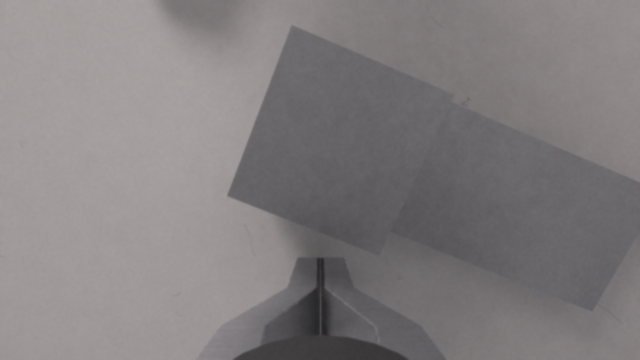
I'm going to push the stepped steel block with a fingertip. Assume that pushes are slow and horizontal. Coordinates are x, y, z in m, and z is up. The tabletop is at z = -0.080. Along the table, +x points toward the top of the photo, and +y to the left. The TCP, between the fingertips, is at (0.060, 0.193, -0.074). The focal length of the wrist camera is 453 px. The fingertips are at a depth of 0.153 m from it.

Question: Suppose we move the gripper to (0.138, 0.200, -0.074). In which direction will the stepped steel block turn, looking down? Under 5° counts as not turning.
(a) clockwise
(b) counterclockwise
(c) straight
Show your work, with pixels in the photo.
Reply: The push goes from (320, 284) to (295, 44).
In the photo, it goes mostly up.
The center of mass is at (402, 162). Projected to the push's height, it's at (397, 157).
The push's line passes left of the center of mass.
Pushing up, left of the center of mass, turns it clockwise.
Answer: a

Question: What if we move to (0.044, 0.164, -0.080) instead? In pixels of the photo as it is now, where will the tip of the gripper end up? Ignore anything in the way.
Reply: (400, 319)
